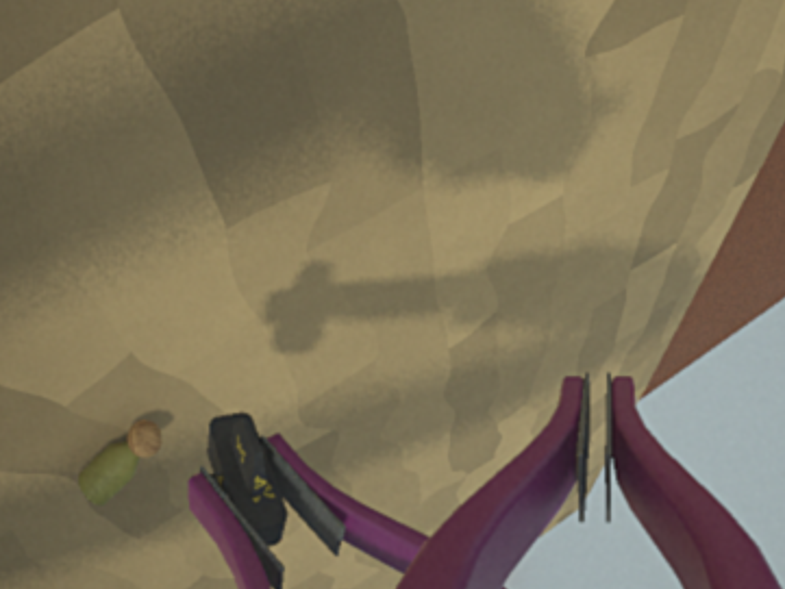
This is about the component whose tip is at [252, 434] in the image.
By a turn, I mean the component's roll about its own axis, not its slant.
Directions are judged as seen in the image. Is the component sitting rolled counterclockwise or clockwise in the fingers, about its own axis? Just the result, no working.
Clockwise
